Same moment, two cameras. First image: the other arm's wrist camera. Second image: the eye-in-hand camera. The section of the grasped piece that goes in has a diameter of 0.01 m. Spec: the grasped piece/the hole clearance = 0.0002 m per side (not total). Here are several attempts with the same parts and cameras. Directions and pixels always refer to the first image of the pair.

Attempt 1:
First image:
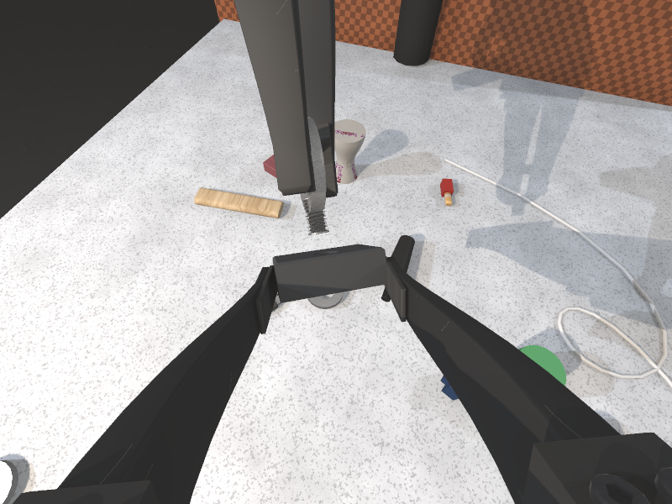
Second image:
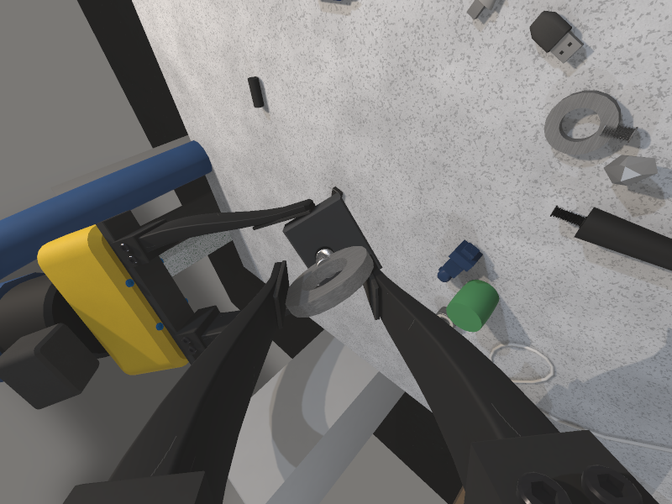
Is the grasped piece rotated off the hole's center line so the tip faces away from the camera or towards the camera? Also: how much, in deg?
Towards, 1°

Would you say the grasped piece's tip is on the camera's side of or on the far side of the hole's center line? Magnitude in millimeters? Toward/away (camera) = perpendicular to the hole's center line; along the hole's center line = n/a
Far side, 1 mm

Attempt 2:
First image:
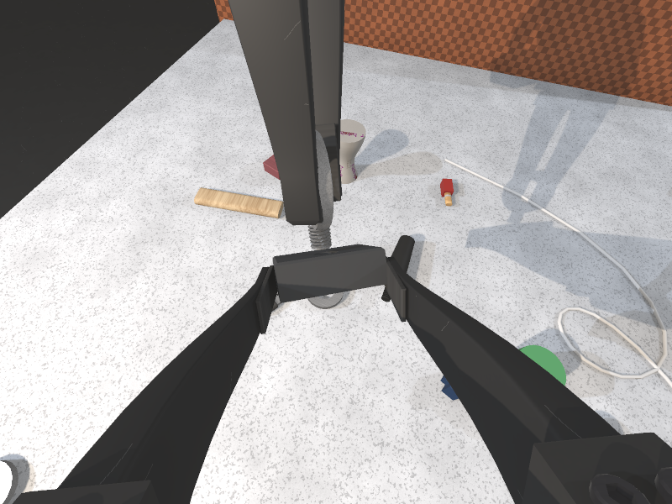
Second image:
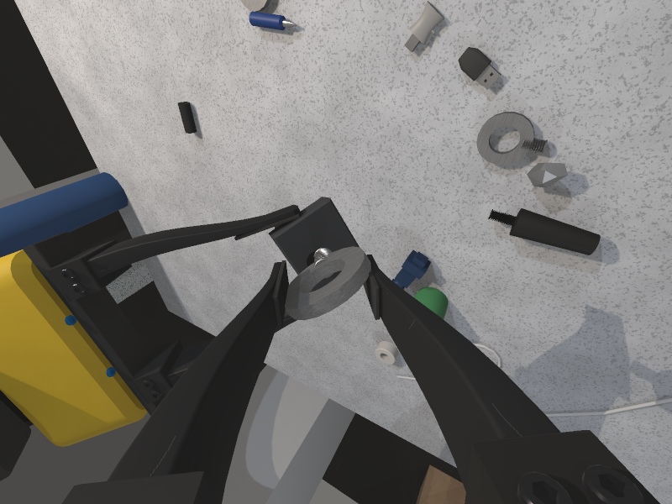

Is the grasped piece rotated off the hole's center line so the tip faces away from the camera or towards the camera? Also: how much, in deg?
Away, 16°

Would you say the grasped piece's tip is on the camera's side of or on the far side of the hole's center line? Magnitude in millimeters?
Far side, 3 mm

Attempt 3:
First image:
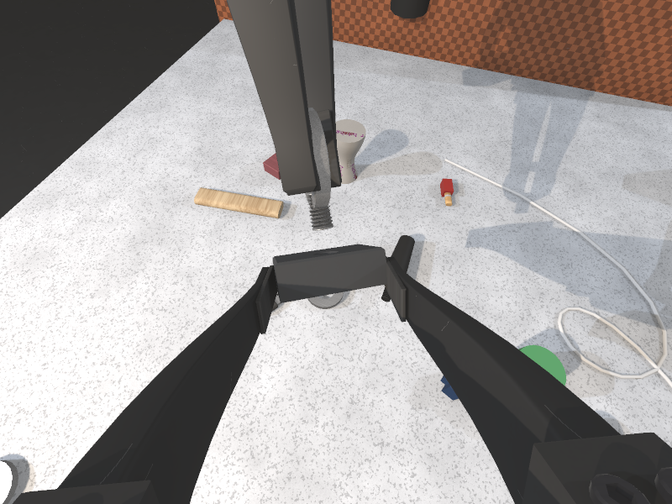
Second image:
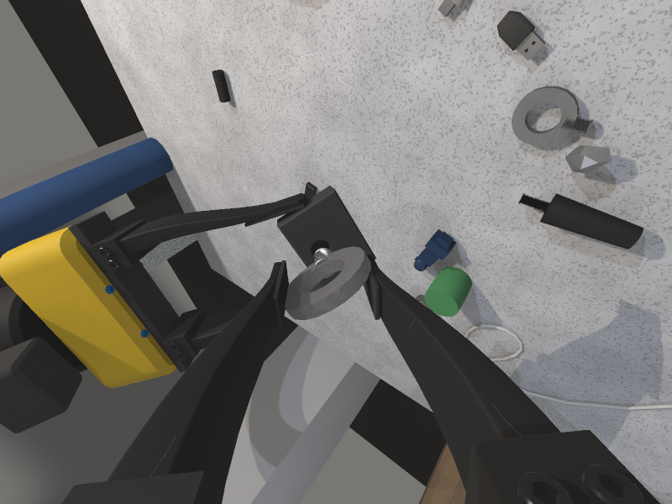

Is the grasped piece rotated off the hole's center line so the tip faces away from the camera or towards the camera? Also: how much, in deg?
Away, 7°

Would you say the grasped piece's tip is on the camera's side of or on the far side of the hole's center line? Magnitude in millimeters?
0 mm

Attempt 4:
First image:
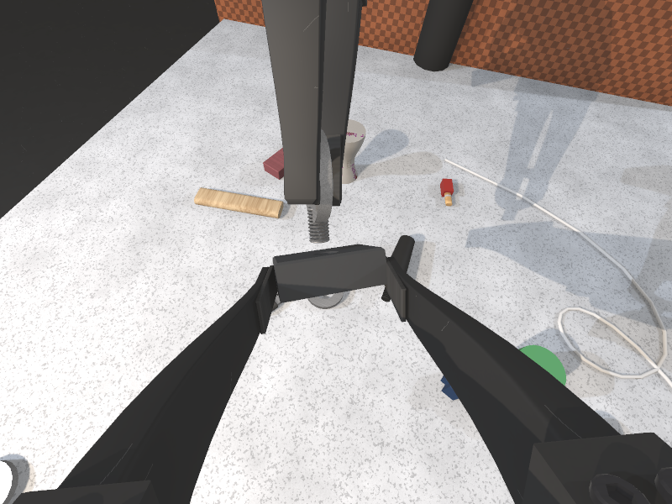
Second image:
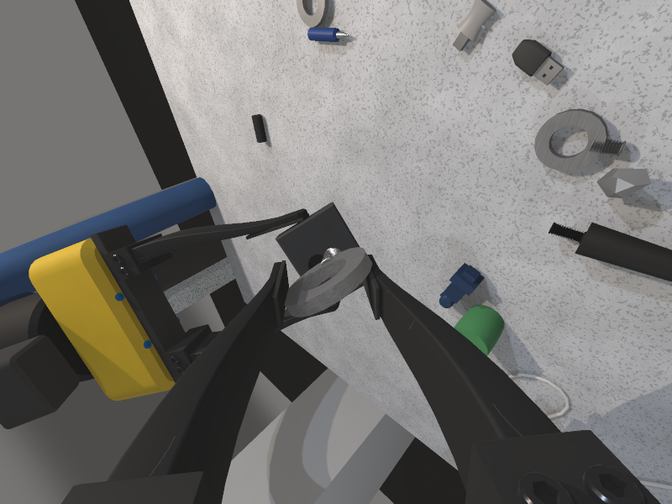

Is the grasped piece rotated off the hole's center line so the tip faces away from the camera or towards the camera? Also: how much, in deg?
Away, 11°

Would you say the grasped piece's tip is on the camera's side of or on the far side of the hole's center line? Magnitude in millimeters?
Far side, 9 mm

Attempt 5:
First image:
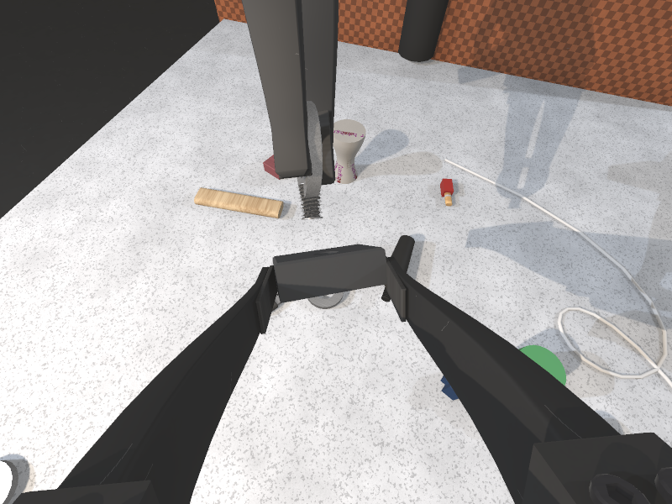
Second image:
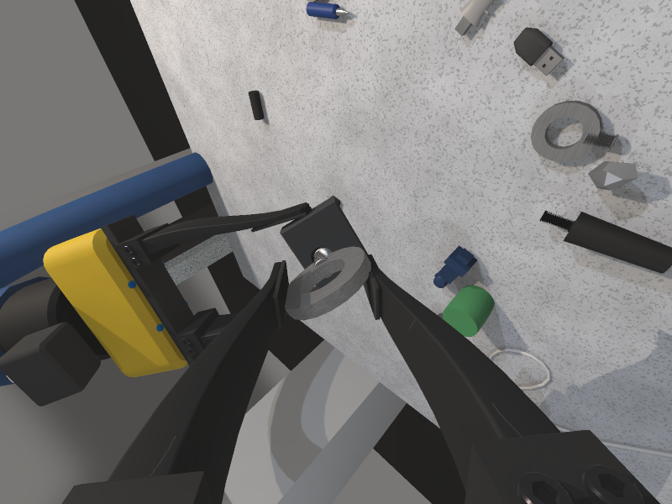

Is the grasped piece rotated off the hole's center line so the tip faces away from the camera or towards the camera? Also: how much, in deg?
Away, 1°

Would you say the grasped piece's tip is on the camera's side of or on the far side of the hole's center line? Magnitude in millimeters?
Far side, 3 mm
